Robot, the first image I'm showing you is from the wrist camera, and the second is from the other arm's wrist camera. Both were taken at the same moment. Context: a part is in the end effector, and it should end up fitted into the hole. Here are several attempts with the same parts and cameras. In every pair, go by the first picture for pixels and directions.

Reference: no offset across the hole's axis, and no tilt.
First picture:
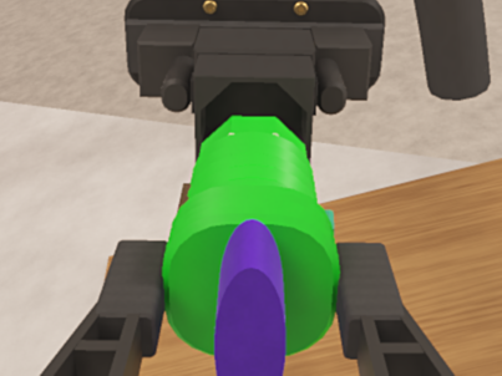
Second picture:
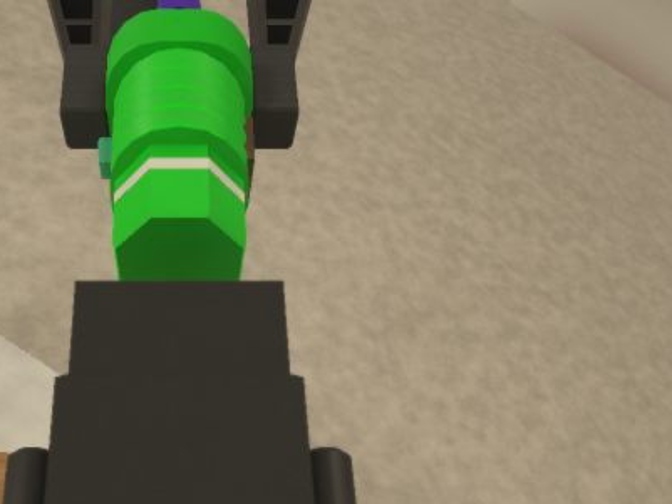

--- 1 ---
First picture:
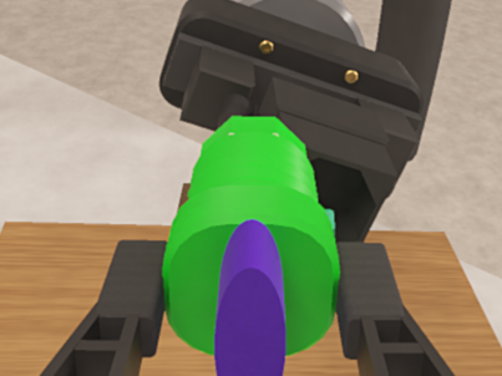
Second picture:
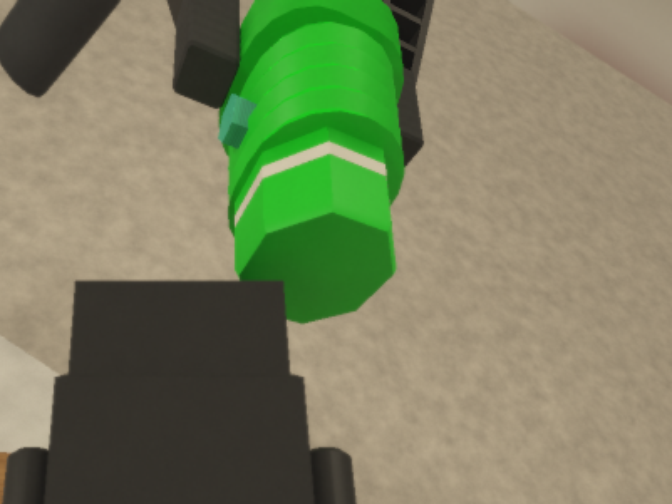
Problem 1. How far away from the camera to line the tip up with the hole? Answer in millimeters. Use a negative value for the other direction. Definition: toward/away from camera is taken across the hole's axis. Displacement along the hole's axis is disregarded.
20.3
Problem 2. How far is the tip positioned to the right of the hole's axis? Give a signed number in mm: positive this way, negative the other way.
-14.9
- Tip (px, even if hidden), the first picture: (253, 160)
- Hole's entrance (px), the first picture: (318, 208)
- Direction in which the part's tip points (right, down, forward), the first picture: [-0.01, -0.36, 0.93]

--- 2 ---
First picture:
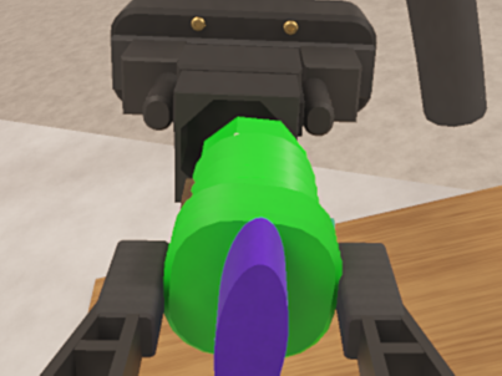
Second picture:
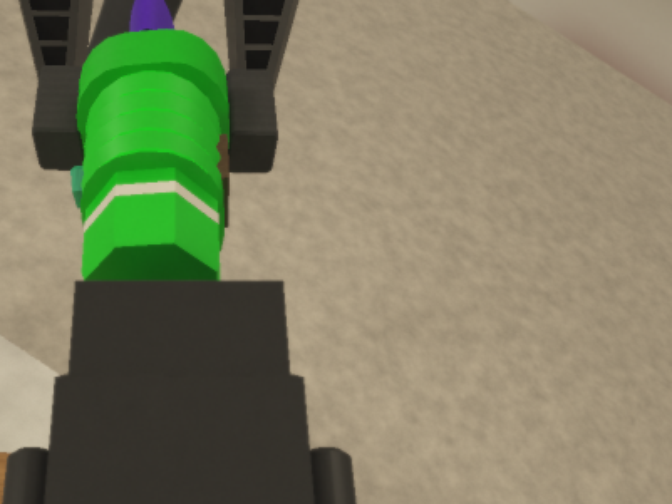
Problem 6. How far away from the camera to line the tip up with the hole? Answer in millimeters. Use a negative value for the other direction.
1.5
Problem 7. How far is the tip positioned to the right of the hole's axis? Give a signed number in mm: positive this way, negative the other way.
4.8
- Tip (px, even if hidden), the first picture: (253, 163)
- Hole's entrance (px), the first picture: (235, 151)
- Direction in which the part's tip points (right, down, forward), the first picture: [-0.01, -0.34, 0.94]

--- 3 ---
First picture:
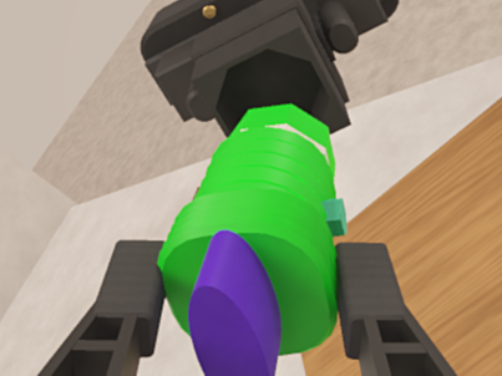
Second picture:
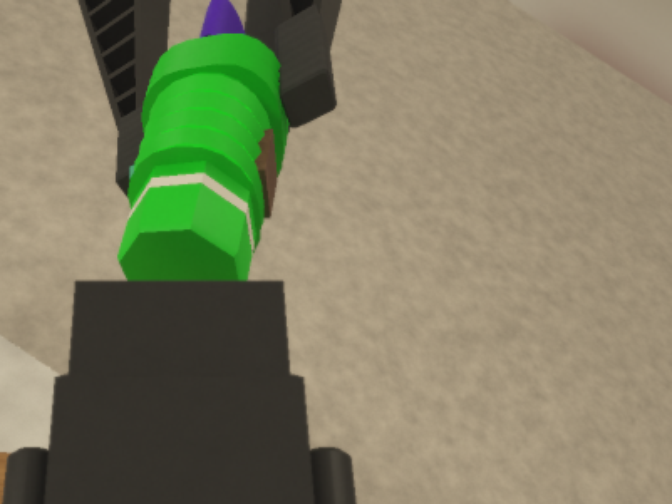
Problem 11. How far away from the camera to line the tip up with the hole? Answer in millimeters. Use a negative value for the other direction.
-4.5
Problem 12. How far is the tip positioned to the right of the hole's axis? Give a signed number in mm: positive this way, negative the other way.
1.7
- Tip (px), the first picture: (282, 148)
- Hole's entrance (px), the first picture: (272, 103)
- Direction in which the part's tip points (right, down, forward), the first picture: [0.16, -0.44, 0.88]

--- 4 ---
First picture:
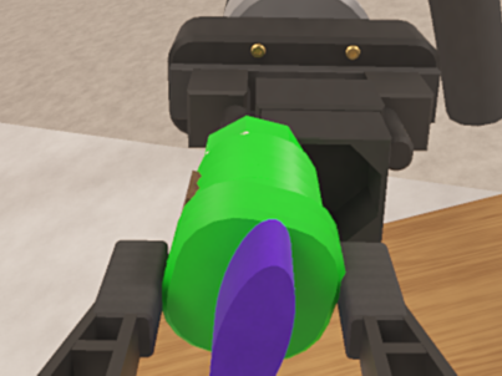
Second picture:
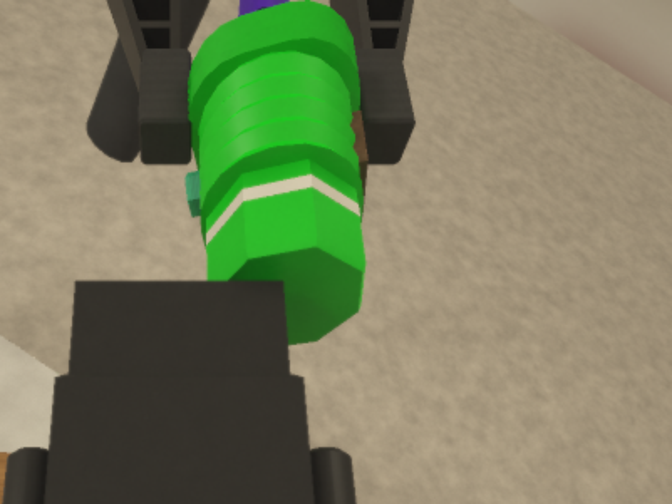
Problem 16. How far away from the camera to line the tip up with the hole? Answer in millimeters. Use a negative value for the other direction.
11.2
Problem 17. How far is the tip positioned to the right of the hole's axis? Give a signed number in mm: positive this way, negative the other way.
-16.8
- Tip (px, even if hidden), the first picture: (253, 163)
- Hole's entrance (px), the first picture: (323, 195)
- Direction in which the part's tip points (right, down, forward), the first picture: [-0.01, -0.33, 0.94]

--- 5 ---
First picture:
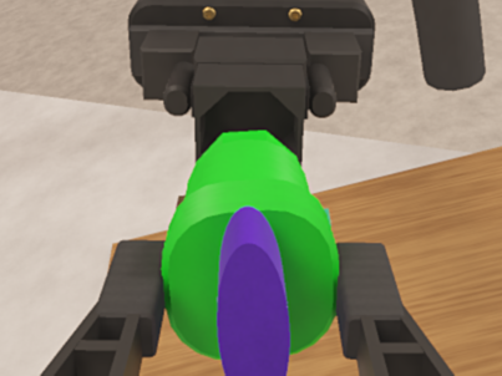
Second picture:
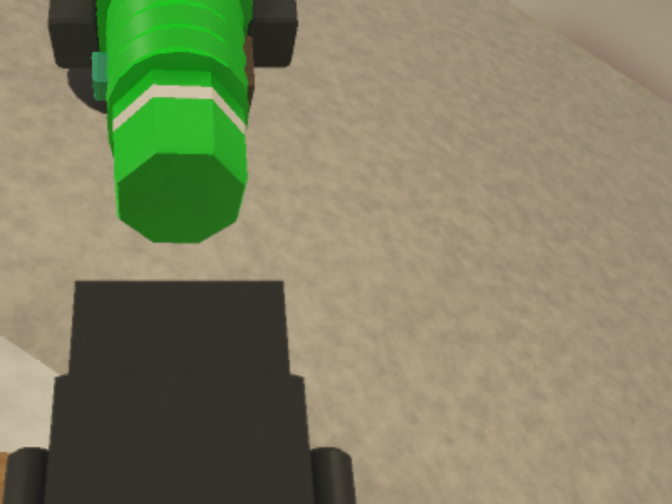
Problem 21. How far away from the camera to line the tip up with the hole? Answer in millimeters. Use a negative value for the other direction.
3.5
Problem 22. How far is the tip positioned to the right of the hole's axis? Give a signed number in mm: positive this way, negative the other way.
-0.2
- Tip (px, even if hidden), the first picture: (247, 177)
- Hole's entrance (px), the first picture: (249, 136)
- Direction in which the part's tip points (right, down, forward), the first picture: [-0.04, -0.24, 0.97]
